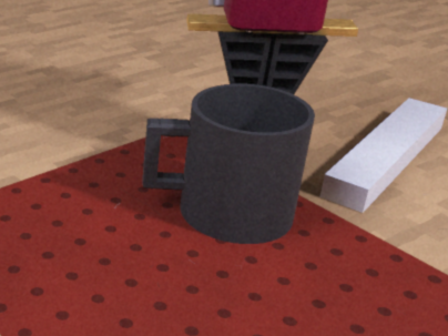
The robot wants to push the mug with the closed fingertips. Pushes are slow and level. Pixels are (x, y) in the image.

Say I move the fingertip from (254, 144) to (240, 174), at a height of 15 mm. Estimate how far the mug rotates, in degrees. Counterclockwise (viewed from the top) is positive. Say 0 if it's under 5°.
0
